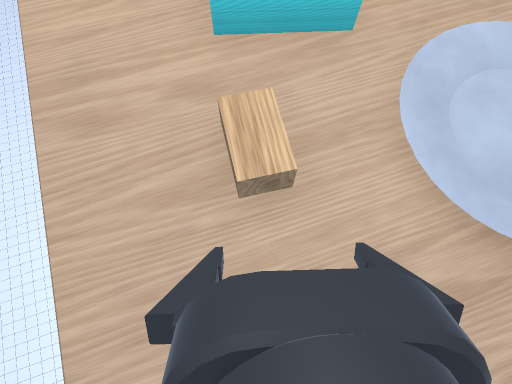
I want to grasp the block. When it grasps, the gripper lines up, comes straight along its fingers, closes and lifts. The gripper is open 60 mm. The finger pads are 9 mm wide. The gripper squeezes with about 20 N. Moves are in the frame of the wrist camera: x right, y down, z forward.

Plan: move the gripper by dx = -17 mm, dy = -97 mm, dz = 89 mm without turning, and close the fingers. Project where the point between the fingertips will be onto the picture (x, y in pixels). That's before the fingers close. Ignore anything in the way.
(253, 96)

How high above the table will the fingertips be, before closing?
54 mm

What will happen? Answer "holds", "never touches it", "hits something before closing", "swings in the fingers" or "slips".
never touches it

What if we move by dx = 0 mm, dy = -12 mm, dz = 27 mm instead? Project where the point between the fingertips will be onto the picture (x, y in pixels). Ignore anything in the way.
(284, 221)

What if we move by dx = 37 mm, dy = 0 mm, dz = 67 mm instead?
(335, 234)

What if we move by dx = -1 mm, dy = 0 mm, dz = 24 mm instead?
(283, 244)

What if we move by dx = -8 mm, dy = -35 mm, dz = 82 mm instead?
(265, 181)
